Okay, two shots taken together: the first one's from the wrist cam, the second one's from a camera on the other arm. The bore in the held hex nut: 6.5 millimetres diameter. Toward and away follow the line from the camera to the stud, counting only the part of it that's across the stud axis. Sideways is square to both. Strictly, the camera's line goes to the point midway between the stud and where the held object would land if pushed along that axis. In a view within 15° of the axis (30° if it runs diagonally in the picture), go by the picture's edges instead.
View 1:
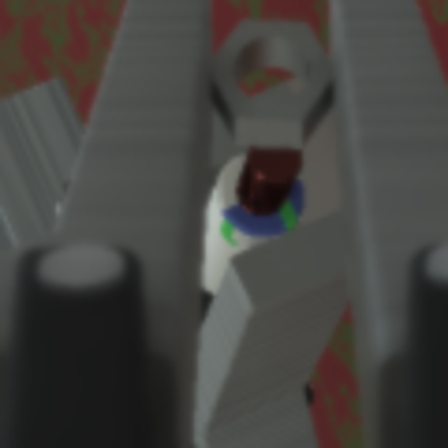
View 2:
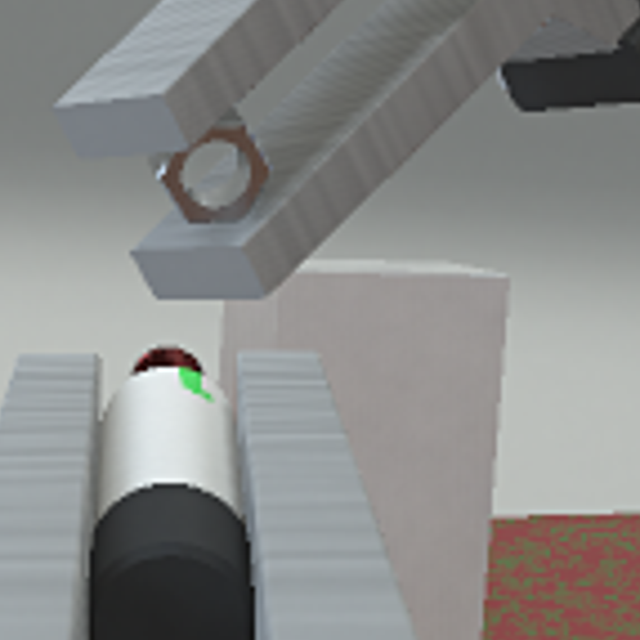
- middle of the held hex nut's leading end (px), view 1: (272, 99)
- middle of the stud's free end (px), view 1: (276, 156)
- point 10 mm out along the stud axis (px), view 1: (291, 121)
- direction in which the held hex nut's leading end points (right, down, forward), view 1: [0.05, 0.60, 0.80]
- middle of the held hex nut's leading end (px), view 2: (215, 174)
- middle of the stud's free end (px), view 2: (168, 380)
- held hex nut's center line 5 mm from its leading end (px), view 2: (205, 158)
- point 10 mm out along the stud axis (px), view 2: (167, 342)
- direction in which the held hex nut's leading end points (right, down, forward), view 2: [0.15, 0.33, -0.93]
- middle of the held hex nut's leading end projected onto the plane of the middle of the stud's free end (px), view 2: (226, 275)
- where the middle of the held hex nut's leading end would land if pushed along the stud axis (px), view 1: (222, 226)

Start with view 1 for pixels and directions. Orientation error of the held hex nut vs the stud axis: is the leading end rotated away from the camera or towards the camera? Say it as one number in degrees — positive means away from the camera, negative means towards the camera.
-3

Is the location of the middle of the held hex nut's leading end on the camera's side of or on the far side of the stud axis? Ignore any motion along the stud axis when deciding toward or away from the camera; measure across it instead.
camera's side

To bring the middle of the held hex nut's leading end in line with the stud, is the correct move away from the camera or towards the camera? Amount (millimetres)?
9.5 mm away

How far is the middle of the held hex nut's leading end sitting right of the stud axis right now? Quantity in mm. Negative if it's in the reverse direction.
-2.4

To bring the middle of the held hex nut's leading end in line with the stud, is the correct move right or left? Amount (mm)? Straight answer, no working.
2.4 mm right
